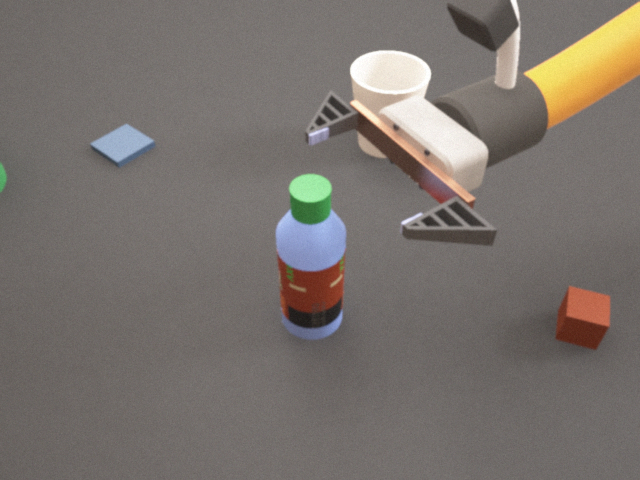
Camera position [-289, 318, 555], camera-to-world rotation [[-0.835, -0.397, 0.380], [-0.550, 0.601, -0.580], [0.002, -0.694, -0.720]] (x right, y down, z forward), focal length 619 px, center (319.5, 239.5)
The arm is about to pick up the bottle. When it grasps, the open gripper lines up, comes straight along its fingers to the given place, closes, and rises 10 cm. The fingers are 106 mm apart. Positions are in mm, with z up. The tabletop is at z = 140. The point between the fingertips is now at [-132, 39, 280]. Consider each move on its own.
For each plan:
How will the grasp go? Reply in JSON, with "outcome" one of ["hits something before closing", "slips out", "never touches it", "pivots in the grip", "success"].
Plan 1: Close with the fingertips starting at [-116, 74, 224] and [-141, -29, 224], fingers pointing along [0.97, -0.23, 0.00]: {"outcome": "hits something before closing"}
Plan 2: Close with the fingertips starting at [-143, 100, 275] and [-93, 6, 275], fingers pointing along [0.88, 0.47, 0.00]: {"outcome": "slips out"}
